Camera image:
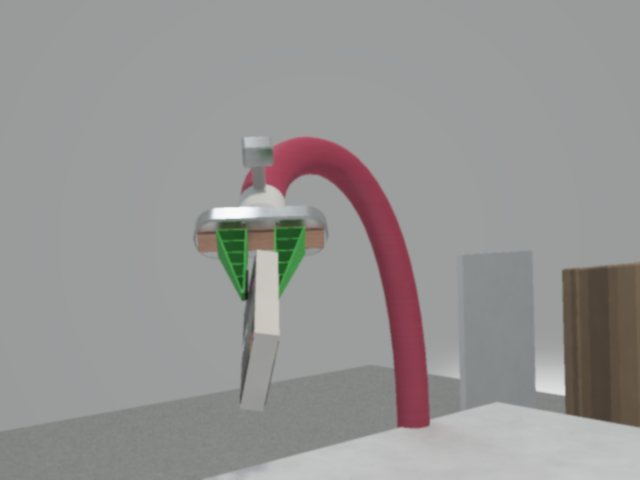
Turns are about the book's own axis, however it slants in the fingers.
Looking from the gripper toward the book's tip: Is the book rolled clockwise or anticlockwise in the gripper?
Anticlockwise
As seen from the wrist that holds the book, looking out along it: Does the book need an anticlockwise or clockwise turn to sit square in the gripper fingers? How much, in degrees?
Clockwise, 12°
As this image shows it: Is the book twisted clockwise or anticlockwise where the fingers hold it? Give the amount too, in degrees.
Clockwise, 12°
